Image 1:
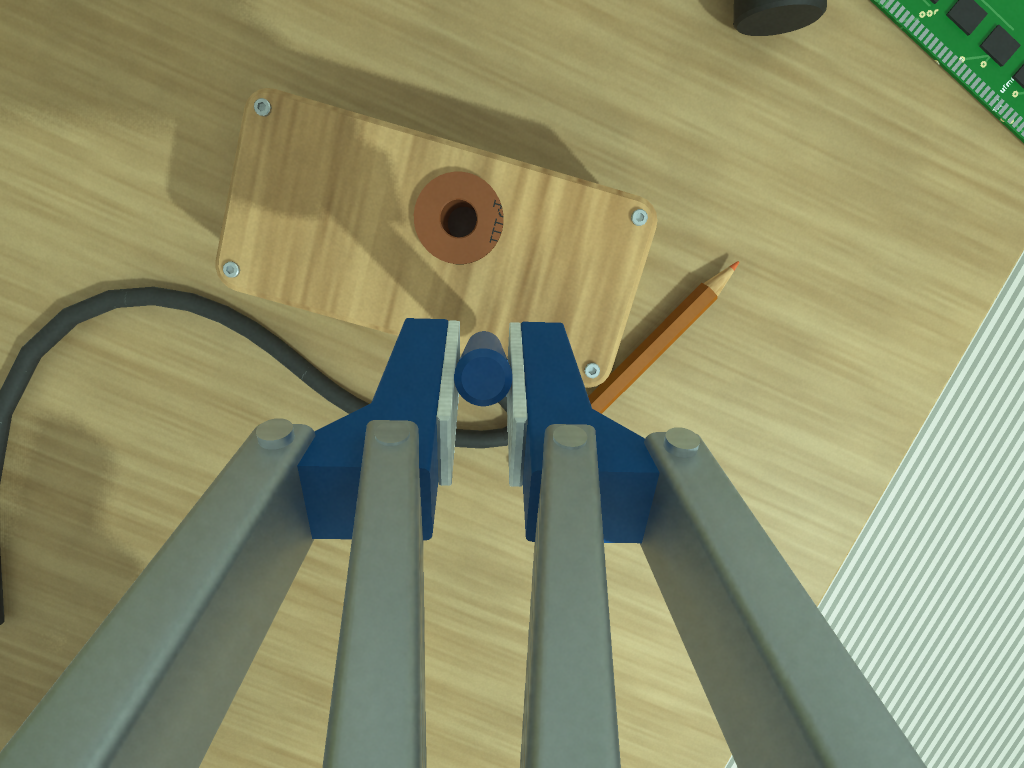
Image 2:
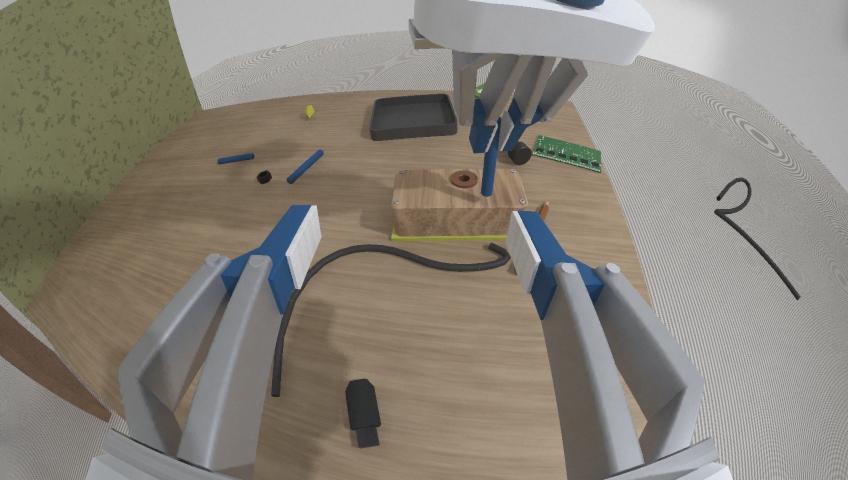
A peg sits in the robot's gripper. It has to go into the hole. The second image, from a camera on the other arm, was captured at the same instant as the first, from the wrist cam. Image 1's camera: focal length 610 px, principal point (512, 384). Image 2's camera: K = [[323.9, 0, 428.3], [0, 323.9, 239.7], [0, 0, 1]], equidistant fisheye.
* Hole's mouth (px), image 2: (464, 178)
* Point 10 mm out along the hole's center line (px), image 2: (464, 168)
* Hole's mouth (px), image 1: (458, 218)
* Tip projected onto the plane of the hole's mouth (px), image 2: (485, 200)
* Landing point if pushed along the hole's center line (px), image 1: (485, 345)
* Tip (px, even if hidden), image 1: (484, 348)
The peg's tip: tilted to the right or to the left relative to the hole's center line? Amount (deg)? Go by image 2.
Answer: Left, 1 degree
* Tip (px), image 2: (486, 194)
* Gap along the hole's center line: 6.1 mm
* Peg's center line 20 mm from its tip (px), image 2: (488, 172)
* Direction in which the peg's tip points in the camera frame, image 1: [-0.04, -0.13, 0.99]
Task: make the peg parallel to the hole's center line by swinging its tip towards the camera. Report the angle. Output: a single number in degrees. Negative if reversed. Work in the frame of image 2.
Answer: -4
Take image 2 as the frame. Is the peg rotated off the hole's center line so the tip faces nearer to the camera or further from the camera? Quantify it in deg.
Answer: Nearer, 4 degrees
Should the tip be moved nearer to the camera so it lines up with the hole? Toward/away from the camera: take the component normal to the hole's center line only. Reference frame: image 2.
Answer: No
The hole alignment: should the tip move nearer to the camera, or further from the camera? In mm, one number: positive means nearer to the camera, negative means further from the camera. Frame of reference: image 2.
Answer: -28.0
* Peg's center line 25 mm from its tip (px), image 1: (483, 356)
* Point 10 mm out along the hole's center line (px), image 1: (454, 214)
